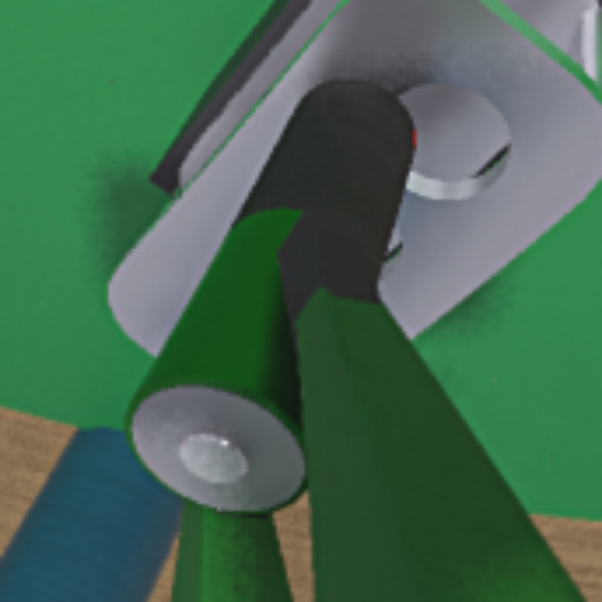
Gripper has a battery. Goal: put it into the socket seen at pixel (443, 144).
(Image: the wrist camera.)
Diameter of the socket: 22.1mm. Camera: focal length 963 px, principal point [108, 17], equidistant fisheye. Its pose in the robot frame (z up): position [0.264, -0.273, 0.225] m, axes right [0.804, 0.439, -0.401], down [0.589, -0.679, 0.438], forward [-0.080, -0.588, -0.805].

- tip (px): [353, 136]
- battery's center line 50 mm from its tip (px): [270, 334]
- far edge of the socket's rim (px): [425, 196]
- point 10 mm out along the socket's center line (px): [435, 180]
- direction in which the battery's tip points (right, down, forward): [0.40, -0.37, 0.84]
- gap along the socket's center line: 0.9 mm
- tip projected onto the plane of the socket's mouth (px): [354, 133]
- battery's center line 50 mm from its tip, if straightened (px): [268, 356]
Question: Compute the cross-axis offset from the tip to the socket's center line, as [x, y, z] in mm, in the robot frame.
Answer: [12.0, 8.4, 0.0]
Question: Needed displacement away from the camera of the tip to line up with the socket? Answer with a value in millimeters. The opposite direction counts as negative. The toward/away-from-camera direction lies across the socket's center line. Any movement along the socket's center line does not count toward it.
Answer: -2.6
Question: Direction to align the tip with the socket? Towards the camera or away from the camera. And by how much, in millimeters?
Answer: towards, 2.6 mm
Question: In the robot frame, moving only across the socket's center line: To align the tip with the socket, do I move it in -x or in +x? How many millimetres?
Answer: +x, 12.0 mm
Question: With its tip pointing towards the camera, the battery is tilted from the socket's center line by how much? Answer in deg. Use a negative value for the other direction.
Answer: -4.4
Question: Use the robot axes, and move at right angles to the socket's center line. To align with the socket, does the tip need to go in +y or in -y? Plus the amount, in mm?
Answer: +y, 8.4 mm
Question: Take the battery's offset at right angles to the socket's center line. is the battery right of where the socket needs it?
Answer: no
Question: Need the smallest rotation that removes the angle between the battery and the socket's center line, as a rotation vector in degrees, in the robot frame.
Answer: [4, 2, 0]
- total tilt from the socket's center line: 4.4°
